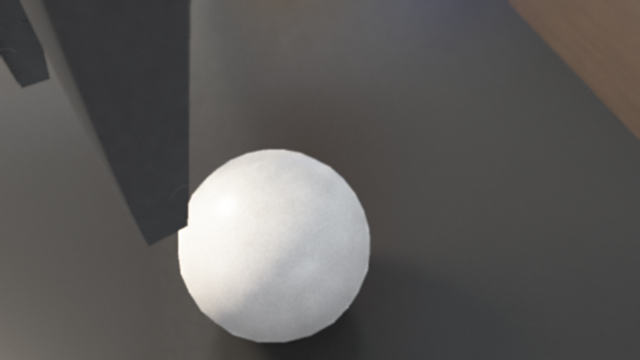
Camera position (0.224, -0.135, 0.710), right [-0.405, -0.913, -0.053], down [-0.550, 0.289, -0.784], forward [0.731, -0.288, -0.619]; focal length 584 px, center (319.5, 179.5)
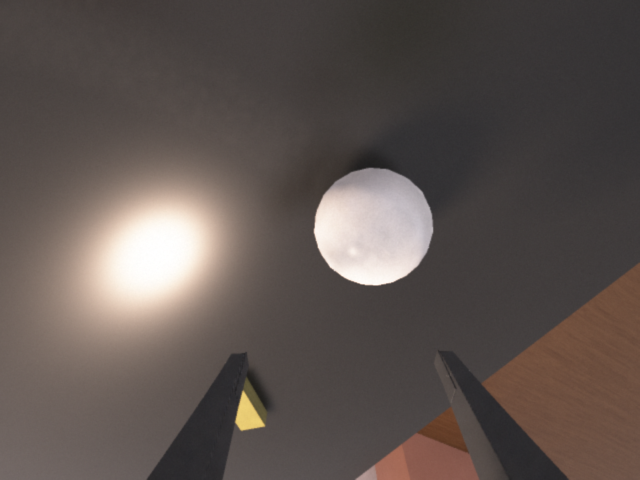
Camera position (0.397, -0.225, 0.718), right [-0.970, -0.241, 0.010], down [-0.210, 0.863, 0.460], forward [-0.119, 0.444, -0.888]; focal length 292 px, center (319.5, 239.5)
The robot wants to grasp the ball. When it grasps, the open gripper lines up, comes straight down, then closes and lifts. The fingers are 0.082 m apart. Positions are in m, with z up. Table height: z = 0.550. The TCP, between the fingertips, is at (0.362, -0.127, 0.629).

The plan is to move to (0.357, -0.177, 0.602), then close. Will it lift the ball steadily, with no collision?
No

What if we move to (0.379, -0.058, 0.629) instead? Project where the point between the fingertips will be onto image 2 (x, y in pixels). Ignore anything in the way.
(275, 439)

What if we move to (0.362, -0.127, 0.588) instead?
(336, 298)

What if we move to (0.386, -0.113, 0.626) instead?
(283, 363)

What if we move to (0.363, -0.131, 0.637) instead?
(342, 367)

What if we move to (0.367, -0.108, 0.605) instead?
(320, 342)

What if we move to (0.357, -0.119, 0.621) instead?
(346, 355)
